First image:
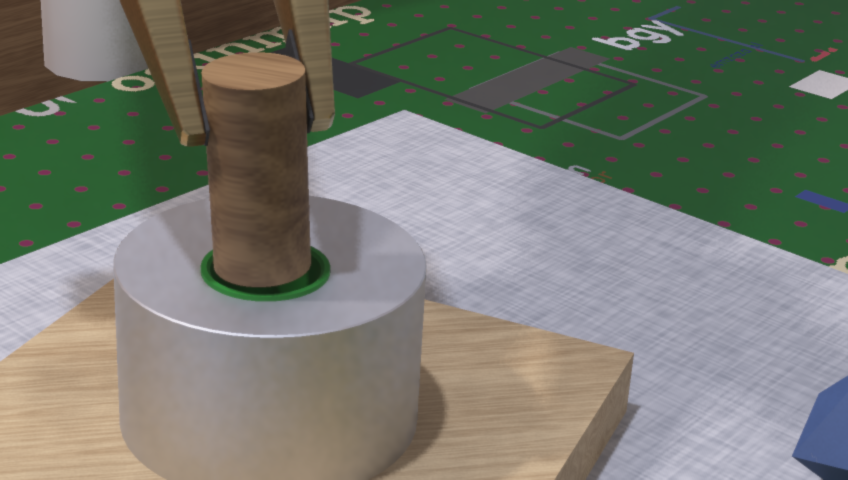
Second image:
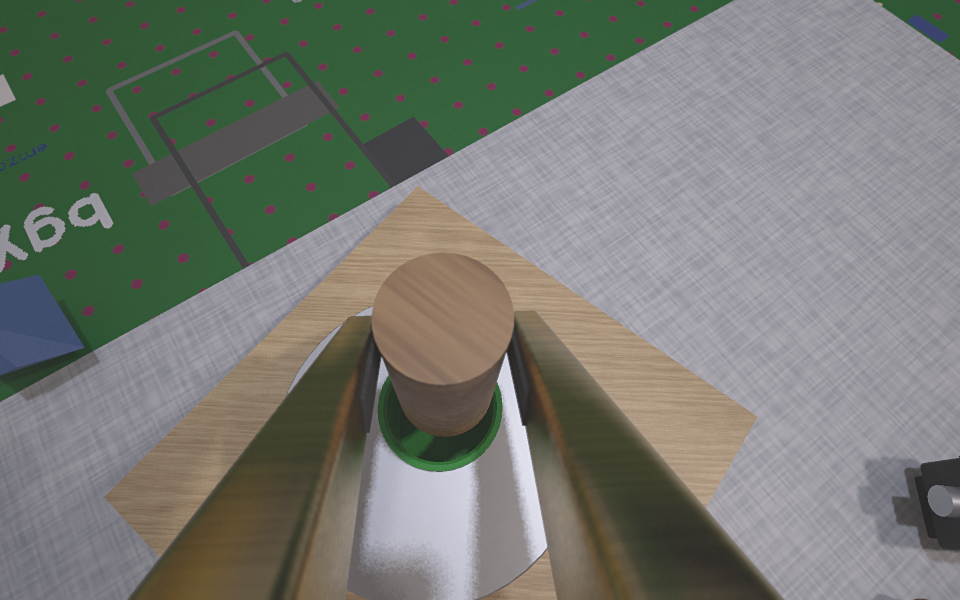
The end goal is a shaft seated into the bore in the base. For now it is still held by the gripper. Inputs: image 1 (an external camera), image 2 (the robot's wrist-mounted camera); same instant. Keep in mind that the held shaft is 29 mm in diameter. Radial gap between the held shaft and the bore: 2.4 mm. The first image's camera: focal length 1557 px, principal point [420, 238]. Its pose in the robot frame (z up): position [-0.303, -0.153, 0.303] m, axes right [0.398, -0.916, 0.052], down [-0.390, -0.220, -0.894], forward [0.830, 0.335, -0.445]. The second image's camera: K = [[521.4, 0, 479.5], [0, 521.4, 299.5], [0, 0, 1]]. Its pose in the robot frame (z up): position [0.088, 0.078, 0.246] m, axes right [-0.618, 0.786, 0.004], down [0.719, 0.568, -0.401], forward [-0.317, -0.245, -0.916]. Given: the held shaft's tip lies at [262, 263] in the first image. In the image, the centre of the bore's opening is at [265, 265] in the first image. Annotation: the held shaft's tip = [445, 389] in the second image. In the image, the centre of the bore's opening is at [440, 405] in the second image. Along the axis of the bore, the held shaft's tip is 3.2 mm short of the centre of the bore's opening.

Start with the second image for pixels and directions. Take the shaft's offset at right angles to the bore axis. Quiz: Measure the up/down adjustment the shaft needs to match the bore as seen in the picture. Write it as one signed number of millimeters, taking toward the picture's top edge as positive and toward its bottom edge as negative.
-4.5 mm
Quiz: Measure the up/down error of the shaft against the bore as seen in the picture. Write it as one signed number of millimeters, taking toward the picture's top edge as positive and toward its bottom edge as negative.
+4.5 mm
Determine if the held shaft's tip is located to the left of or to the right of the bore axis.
Right
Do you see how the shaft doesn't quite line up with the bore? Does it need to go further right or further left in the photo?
It needs to go further left.
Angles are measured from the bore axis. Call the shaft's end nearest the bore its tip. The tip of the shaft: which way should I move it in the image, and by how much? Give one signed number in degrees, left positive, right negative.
-3°
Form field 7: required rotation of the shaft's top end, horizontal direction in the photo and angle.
Left, 3°
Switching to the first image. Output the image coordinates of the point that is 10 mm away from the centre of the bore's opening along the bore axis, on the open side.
[266, 236]
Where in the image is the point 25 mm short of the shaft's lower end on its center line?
[259, 188]
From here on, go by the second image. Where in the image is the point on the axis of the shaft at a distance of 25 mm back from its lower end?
[444, 366]
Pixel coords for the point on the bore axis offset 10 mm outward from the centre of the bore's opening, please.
[437, 398]
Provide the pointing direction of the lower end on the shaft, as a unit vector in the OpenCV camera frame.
[-0.05, 0.40, 0.91]
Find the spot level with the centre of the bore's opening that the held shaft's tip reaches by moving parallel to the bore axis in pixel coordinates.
[446, 391]
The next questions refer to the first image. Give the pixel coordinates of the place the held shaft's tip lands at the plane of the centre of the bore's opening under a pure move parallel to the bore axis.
[262, 273]
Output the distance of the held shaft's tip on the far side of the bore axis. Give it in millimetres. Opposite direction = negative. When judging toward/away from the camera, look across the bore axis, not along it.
-4.7
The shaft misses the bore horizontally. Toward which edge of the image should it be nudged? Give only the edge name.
right
